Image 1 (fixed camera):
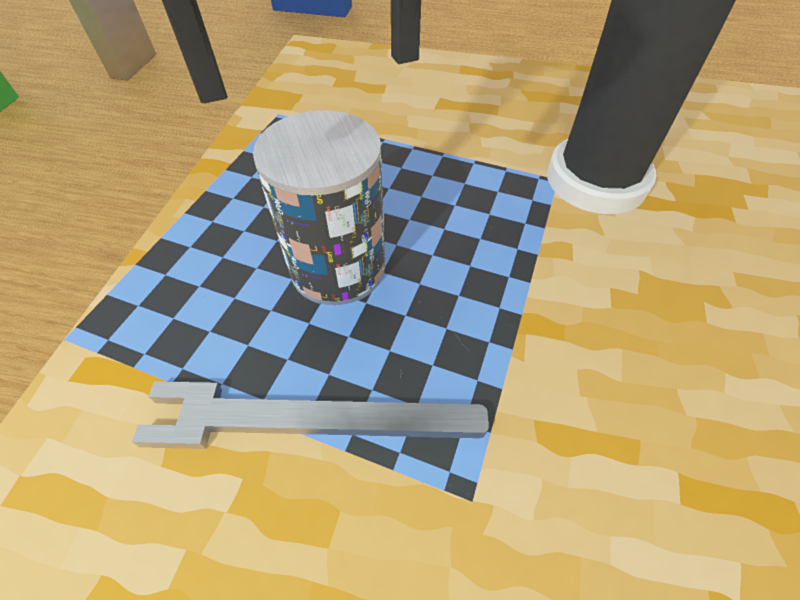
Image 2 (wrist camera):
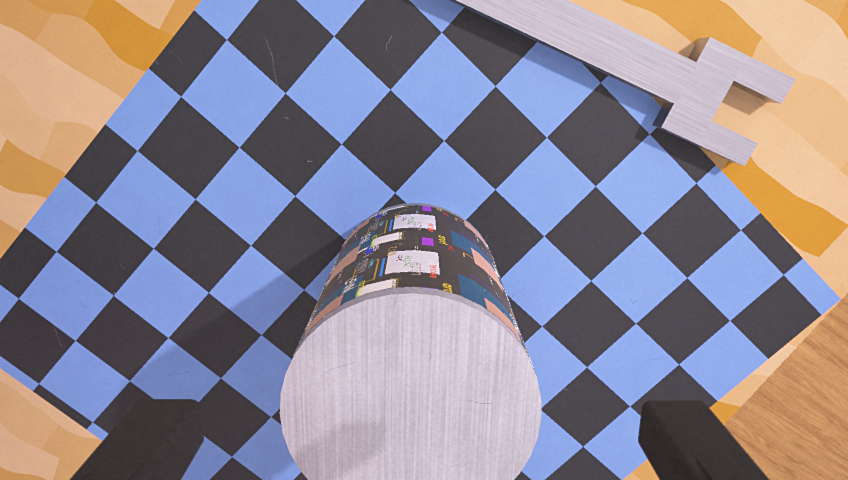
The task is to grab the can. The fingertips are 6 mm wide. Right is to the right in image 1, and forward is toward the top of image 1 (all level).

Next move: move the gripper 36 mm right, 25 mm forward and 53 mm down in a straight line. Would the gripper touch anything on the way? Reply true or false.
false
